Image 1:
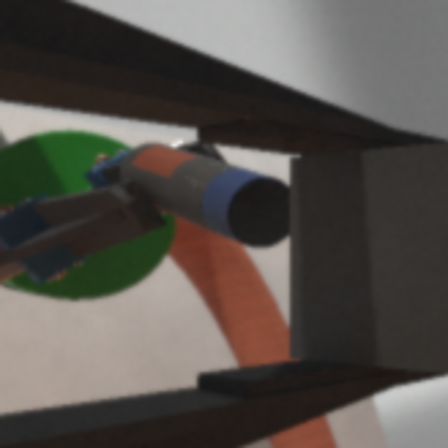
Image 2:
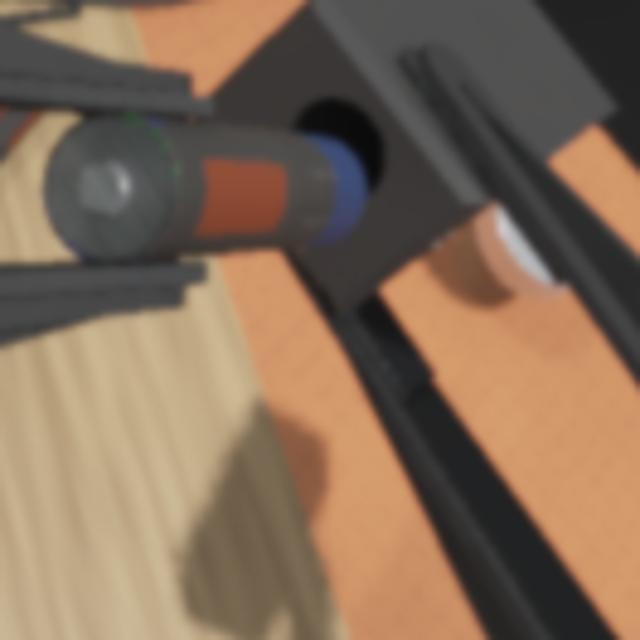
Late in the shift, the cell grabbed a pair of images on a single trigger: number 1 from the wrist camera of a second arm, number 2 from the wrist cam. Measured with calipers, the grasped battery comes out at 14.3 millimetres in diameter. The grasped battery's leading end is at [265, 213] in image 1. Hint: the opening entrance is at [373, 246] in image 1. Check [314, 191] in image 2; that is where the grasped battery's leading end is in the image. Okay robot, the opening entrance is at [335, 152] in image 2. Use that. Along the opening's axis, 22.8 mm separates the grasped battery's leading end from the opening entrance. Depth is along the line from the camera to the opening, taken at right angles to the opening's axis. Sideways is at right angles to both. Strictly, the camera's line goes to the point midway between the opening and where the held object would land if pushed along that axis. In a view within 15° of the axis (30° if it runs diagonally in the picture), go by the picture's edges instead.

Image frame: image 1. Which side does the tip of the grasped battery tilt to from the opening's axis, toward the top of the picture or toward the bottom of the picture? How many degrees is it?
down, 13°
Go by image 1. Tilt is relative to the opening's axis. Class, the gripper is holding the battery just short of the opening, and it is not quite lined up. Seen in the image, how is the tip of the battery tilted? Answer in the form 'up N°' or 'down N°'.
down 13°
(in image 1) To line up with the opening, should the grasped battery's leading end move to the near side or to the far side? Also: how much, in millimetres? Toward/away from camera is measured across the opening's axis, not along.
far side, 5 mm
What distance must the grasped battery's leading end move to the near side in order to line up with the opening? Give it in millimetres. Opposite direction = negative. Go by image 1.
-5
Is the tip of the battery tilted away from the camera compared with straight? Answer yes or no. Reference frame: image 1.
no
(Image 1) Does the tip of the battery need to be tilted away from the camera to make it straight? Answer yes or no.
yes
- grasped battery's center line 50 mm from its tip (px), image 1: [153, 172]
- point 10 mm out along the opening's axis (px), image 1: [334, 246]
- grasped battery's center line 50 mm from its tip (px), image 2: [107, 188]
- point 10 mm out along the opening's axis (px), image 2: [304, 166]
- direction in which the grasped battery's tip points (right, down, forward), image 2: [0.29, 0.04, 0.96]
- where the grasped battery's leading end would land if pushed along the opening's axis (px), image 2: [386, 154]
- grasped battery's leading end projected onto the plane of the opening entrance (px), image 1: [351, 209]
